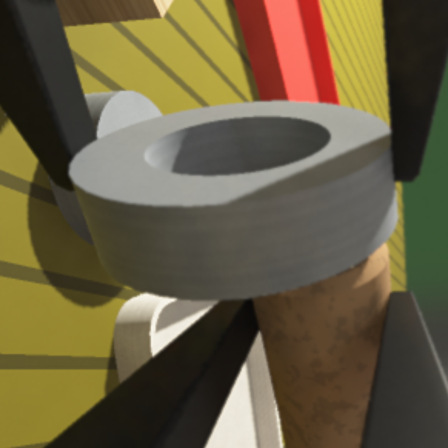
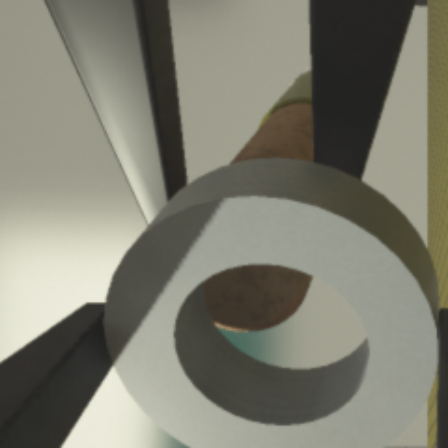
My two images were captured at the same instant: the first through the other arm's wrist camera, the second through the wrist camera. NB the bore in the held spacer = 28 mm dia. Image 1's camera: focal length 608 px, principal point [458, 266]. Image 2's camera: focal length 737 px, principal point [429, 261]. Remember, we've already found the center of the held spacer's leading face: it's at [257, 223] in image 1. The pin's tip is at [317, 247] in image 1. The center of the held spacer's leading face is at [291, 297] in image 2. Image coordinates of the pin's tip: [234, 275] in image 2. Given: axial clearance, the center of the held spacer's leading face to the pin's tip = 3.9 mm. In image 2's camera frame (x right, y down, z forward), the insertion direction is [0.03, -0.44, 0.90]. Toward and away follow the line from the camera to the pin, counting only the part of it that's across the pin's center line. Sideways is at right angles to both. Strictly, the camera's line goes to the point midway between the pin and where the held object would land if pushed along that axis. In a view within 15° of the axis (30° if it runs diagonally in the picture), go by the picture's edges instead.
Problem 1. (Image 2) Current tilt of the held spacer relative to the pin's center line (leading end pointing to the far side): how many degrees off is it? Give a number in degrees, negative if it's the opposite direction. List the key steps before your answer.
If it were straight, the held spacer would be seen about 32° from end-on
It's seen about 33° from end-on
Its tail end leans 33 - 32 = 1° to the far side, so its leading end points to the near side
Answer: -1

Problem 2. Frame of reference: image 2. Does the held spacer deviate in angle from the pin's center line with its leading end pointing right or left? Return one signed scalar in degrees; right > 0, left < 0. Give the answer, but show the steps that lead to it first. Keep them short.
Leading end at [291, 297]
10 mm back along its center line: [278, 332]
If it were straight, that would be at [277, 331]
The difference has a component of 1.5 px right
At about 6.81 px/mm, that's 1.5 / 6.81 = 0.2 mm
Its tail end leans asin(0.2 / 10) = 1° that way, so its leading end points left
Answer: -1
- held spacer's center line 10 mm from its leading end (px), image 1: [246, 168]
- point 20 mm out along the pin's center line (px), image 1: [301, 135]
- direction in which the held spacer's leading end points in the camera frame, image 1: [0.01, 0.86, 0.51]
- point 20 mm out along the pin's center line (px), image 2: [196, 342]
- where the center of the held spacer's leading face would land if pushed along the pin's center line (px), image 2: [295, 286]
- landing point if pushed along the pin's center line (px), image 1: [261, 243]
